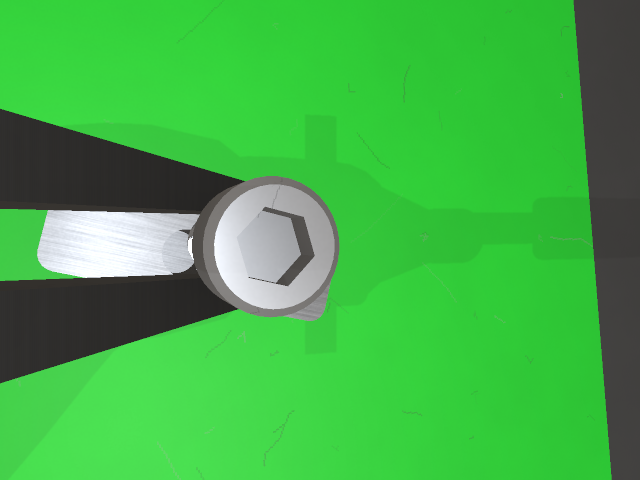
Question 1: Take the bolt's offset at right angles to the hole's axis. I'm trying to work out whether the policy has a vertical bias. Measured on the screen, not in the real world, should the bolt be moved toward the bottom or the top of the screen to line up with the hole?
Bottom
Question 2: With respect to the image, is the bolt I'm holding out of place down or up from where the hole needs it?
up
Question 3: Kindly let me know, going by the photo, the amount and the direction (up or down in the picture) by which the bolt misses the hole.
Up, 4.0 mm
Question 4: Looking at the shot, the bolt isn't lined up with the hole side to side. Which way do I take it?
Left
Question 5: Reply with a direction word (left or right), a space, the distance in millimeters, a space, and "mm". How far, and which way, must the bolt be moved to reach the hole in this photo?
left 2.0 mm
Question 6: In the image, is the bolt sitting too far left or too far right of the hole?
Right
